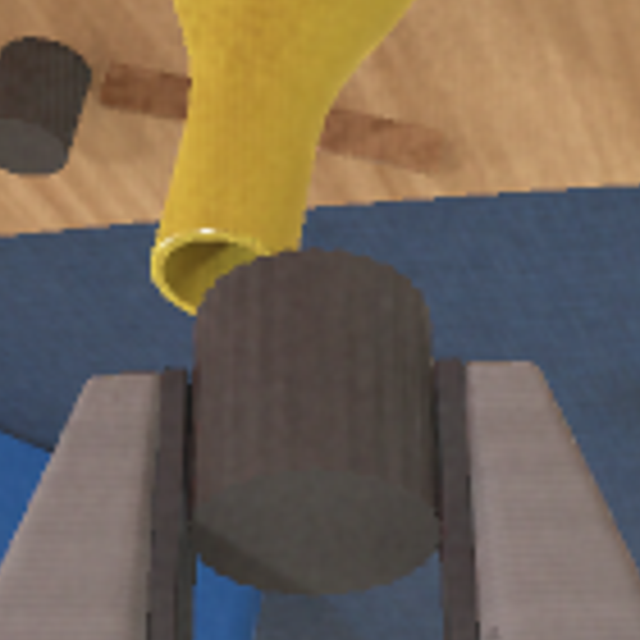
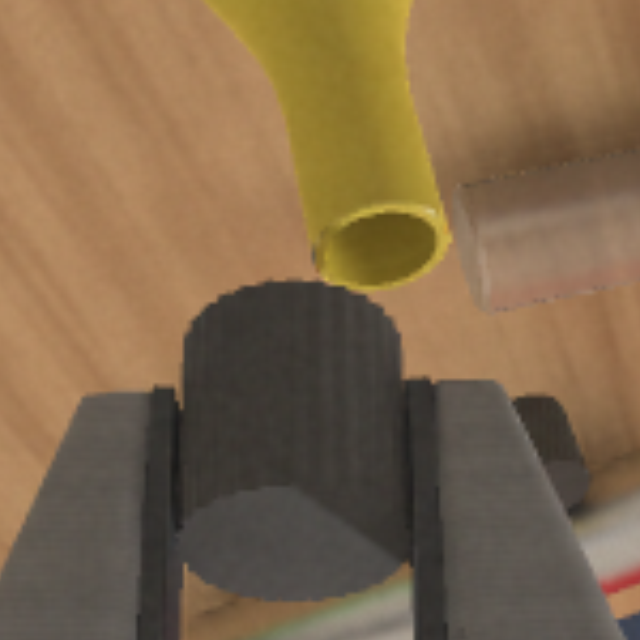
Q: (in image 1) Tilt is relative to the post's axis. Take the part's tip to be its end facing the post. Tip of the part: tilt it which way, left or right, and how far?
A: 8° to the right

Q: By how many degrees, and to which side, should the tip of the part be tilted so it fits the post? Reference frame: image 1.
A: 8° to the right

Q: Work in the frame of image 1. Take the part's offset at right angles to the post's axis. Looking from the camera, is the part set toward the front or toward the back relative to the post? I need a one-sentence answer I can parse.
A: It is set toward the front.

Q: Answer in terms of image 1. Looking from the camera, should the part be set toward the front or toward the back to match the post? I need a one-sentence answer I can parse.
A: It should be set toward the back.

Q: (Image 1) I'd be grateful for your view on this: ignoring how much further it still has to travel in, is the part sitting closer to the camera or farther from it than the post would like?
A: closer

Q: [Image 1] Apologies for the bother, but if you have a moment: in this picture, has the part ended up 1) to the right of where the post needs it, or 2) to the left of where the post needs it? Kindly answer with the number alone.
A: 1

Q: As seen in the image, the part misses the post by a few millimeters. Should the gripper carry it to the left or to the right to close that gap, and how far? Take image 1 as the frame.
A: To the left, 6.8 mm

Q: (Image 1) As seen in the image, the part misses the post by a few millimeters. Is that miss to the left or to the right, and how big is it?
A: To the right, 6.8 mm
